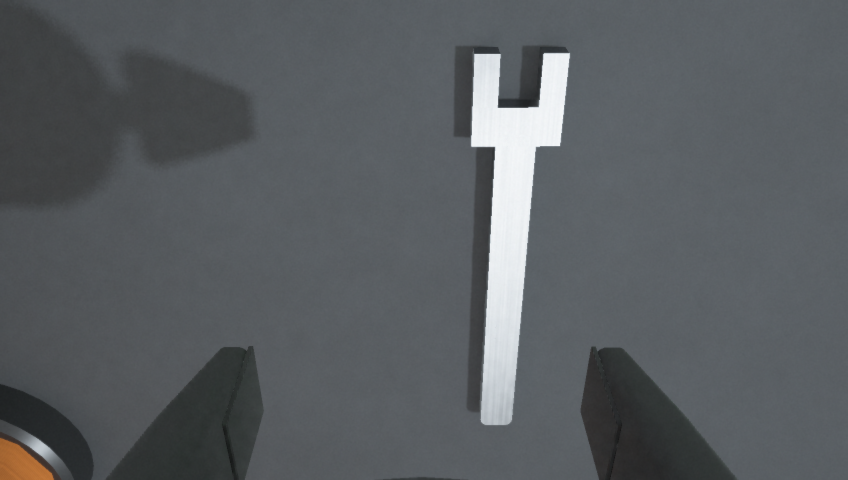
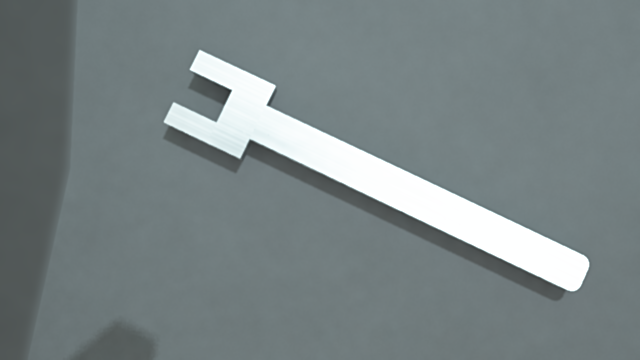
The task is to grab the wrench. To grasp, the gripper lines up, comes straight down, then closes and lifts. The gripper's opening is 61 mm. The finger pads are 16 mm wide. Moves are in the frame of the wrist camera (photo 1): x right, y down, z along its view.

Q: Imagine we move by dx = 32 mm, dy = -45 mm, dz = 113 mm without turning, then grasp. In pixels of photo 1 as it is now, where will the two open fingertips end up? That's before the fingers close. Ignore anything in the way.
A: [426, 187] and [597, 188]

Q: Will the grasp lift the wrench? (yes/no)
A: yes

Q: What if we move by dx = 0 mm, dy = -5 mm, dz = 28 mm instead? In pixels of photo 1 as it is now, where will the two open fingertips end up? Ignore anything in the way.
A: [289, 330] and [555, 331]

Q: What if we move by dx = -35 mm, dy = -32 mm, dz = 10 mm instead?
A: [96, 210] and [398, 211]

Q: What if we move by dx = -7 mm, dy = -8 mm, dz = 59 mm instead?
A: [286, 304] and [507, 305]
